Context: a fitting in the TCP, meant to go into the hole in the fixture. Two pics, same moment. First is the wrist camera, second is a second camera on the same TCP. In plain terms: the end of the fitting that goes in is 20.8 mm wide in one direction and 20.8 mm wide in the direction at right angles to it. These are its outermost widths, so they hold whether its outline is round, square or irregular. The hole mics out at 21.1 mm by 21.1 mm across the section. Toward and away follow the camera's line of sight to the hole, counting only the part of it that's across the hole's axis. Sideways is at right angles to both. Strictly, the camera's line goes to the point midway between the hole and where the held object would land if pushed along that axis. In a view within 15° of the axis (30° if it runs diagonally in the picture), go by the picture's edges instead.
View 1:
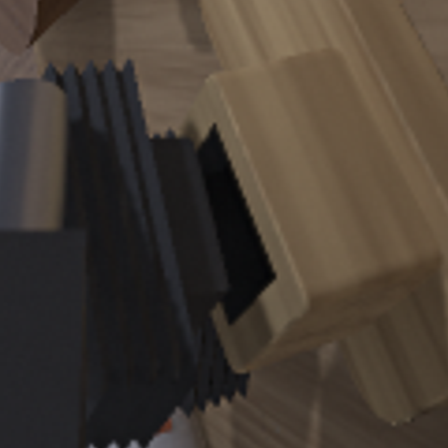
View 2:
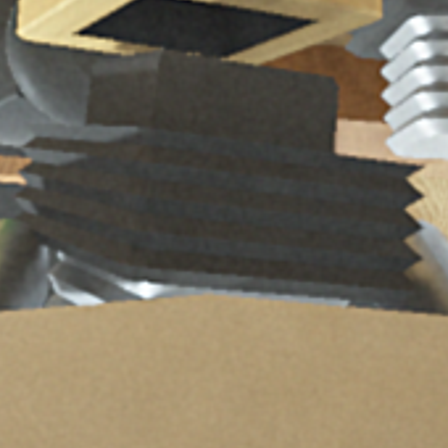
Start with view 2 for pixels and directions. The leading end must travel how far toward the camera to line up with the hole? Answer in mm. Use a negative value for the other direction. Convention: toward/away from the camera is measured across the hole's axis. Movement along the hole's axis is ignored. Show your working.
View 2: leading end at (210, 67), hole at (190, 28)
View 1: leading end at (191, 242), hole at (222, 225)
Let g be the gap along the axis, d the offset away from view 2's camera, and s the offset to the right in view 2
s ≈ 2.3 mm
In view 2 it looks 4.3 mm out along the axis: 0.97 g + 0.26 d = 4.3
In view 1 it looks 0.9 mm across the axis (down is positive): -0.73 d + 0.68 s = 0.9
Solving: g = 4.2 mm, d = 0.9 mm
Answer: 0.9
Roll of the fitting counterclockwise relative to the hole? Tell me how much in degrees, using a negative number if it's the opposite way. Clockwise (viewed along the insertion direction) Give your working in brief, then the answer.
Across its leading end, its midline runs from (128, 54) to (287, 79)
Matched to the hole, that would run from (130, 53) to (285, 79)
So it's rolled about 4° counterclockwise
Answer: 4
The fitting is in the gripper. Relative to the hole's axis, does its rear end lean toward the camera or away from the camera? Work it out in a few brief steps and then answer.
If it were straight, the fitting would be seen about 77° from end-on
It's seen about 85° from end-on
Its rear end leans 85 - 77 = 8° away from the camera, so its leading end points toward the camera
Answer: away
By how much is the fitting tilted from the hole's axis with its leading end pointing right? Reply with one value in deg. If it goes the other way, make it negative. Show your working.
Leading end at (210, 67)
20 mm back along its center line: (191, 257)
If it were straight, that would be at (208, 259)
The difference has a component of 16.6 px left
At about 9.52 px/mm, that's 16.6 / 9.52 = 1.7 mm
Its rear end leans asin(1.7 / 20) = 5° that way, so its leading end points right
Answer: 5
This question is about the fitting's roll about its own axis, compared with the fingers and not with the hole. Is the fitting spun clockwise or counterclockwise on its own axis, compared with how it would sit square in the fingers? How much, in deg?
clockwise, 25°
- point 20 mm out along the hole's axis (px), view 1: (87, 264)
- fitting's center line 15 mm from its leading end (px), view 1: (86, 252)
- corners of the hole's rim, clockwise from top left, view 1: (214, 122), (277, 277), (229, 328), (176, 182)
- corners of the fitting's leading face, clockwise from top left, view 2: (99, 58), (163, 49), (333, 76), (248, 81)
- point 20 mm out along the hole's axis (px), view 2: (187, 215)
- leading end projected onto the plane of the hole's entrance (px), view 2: (210, 30)
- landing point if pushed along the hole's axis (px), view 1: (218, 234)
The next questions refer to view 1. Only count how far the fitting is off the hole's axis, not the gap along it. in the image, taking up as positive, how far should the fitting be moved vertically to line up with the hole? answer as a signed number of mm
+0.9 mm
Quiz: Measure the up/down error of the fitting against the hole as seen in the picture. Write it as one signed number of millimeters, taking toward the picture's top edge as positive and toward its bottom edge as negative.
-0.9 mm
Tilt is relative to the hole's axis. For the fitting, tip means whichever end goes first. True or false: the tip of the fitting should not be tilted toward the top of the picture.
False
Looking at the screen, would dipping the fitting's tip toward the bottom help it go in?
No
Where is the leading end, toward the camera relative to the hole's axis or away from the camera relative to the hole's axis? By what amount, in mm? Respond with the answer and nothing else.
away, 2.3 mm
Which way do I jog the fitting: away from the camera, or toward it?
toward
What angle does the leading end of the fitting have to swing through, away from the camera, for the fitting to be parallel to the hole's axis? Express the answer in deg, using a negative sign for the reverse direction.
1
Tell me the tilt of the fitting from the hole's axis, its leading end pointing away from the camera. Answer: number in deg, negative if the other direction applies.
-1
